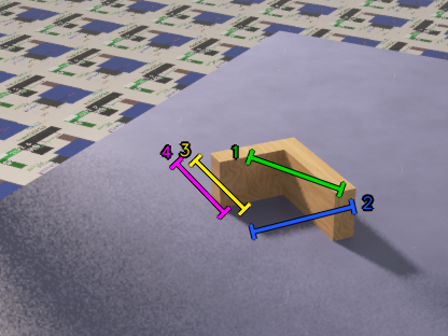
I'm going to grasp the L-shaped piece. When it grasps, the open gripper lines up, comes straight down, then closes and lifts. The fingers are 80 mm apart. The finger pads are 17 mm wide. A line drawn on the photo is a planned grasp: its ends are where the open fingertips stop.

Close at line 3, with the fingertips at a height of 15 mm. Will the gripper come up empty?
No.
